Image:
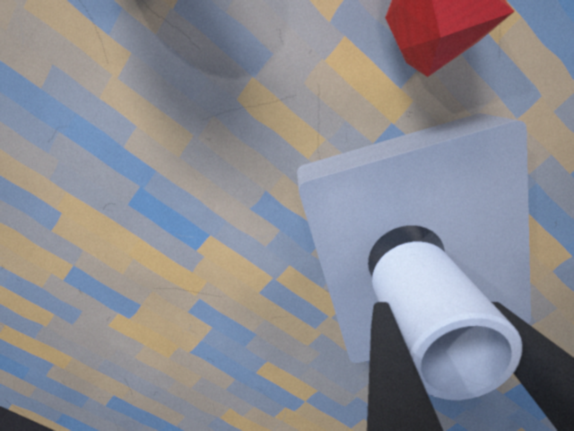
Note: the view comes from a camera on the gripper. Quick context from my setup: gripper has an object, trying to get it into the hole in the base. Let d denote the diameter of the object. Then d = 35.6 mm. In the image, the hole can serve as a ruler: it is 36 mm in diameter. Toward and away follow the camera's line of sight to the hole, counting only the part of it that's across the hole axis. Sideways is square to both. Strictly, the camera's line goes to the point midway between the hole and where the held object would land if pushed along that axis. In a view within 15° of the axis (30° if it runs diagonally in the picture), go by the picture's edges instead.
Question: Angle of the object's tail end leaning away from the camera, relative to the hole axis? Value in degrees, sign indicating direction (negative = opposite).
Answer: -1
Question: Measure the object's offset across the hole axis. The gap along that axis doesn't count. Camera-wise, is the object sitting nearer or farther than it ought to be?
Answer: farther
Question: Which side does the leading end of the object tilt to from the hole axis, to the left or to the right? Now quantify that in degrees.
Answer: 1° left
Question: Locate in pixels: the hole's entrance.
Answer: [406, 259]
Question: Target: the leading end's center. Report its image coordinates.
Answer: [412, 277]
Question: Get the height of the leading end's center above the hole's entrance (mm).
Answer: 9
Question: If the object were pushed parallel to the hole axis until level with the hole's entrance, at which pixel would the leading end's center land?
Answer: [405, 266]
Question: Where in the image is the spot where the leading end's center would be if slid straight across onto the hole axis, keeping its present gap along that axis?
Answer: [413, 270]
